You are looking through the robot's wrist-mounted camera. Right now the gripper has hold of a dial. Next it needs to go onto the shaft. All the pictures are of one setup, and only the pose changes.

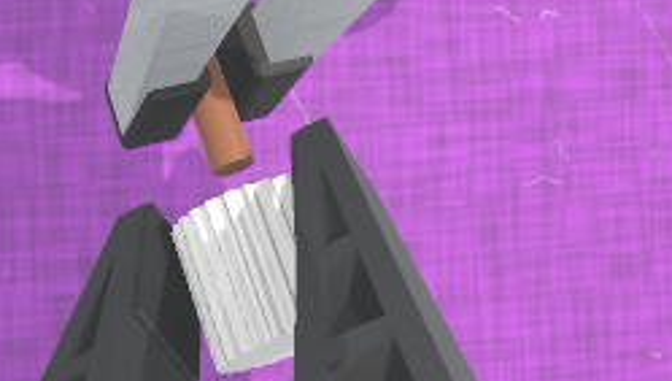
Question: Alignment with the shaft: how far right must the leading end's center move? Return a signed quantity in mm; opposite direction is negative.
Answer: 0.0
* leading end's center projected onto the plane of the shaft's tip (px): (233, 168)

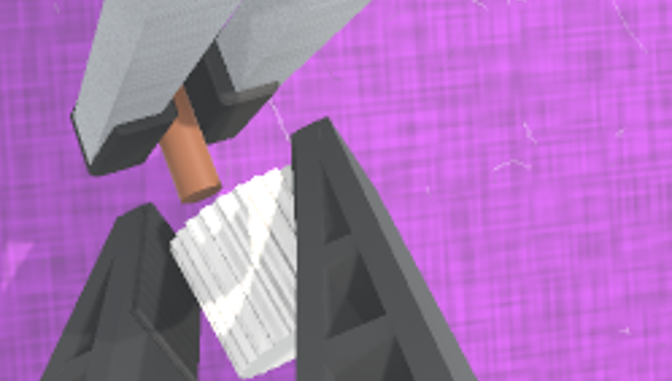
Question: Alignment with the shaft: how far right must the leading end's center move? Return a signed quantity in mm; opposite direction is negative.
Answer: -4.0
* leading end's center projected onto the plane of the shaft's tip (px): (229, 182)

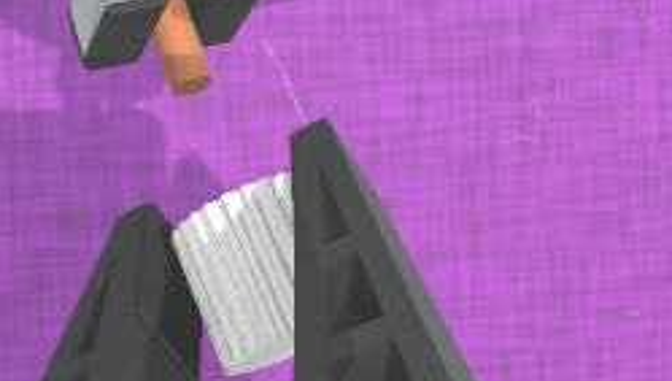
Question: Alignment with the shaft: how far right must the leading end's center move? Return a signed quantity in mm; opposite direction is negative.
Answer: -1.2
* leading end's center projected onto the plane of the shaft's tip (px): (203, 90)

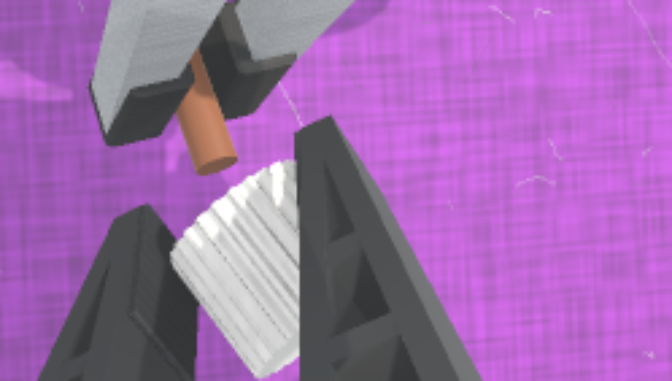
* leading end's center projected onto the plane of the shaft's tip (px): (218, 169)

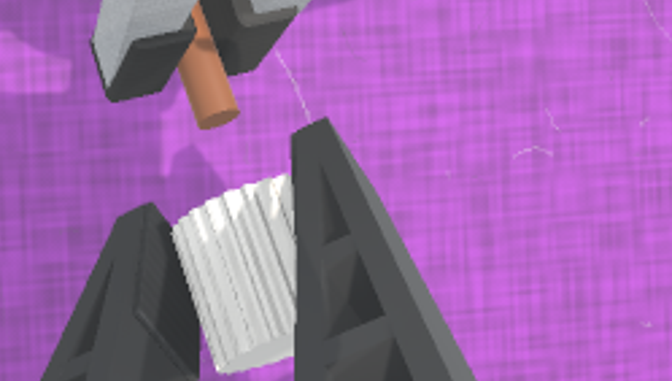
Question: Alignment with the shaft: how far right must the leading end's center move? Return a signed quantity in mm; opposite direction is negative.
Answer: 0.4
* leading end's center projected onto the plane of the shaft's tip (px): (218, 127)
